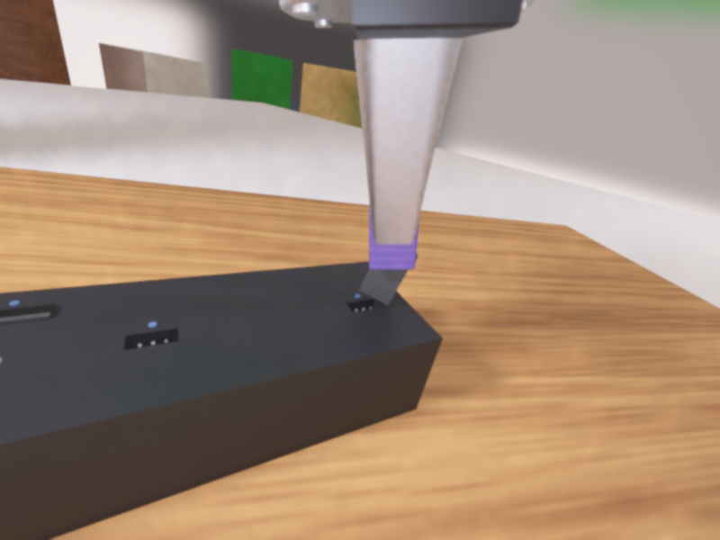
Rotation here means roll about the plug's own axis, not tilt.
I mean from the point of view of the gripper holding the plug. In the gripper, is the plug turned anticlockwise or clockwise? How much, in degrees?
16° clockwise
